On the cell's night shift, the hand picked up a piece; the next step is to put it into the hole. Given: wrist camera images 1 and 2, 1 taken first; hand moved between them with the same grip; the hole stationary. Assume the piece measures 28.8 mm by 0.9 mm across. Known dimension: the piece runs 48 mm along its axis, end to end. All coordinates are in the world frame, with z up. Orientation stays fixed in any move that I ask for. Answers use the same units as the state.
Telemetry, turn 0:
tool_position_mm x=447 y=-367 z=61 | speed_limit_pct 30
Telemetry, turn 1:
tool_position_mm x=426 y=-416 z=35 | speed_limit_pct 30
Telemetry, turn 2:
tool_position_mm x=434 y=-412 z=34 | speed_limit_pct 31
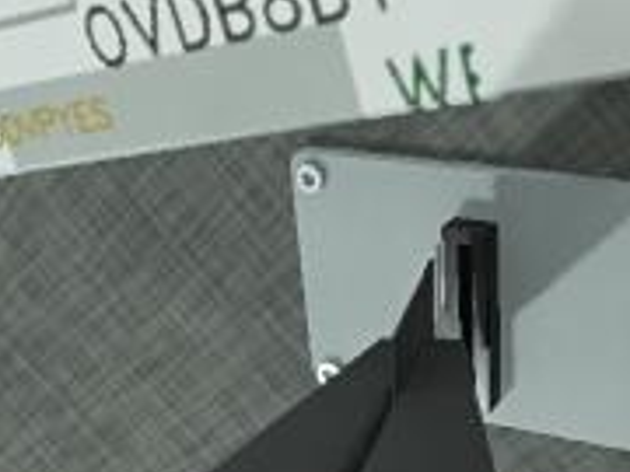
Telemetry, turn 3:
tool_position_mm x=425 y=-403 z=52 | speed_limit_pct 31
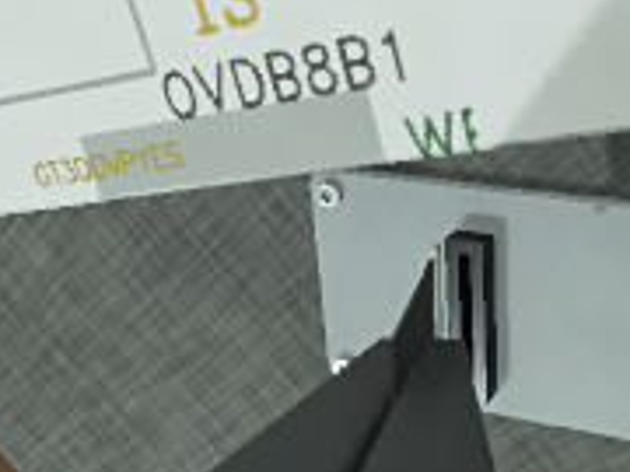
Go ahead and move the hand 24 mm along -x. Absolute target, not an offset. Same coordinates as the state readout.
x=401 y=-403 z=52
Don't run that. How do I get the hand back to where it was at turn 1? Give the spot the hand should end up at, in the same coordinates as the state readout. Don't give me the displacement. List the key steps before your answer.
Now at x=425 y=-403 z=52
Move by x=1 y=-13 z=-17
x: 425 + 1 = 426
y: -403 - 13 = -416
z: 52 - 17 = 35
So: x=426 y=-416 z=35
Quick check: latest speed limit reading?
31%
